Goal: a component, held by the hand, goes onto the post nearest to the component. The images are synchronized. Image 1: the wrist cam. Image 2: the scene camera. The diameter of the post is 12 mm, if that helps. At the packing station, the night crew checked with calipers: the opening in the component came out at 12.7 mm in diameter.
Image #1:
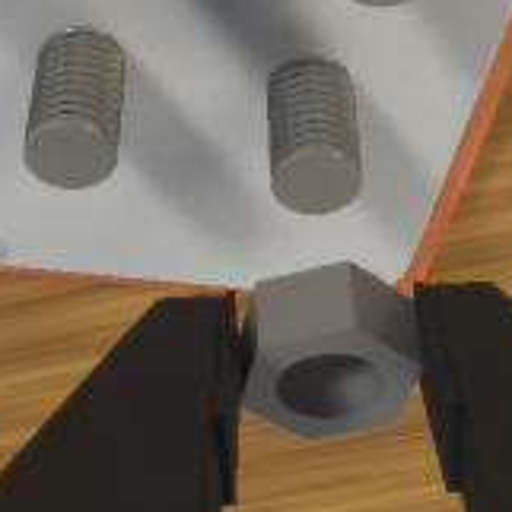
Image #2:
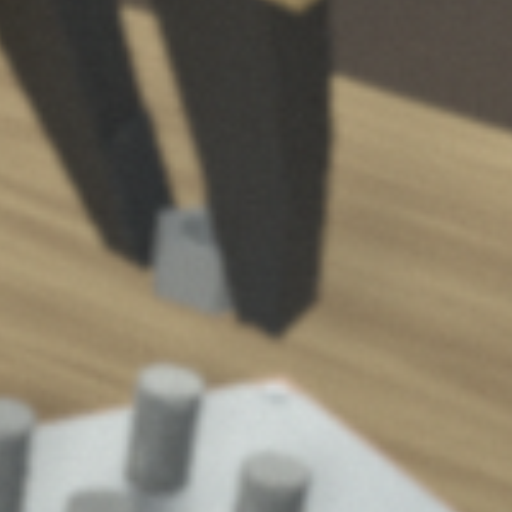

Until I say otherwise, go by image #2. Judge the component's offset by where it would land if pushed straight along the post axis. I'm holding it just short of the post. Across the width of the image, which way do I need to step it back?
To the left.
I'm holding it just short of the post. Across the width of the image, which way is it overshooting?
To the right.
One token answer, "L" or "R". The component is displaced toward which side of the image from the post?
R
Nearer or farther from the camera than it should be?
farther
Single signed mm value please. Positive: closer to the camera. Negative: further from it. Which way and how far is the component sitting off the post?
-5
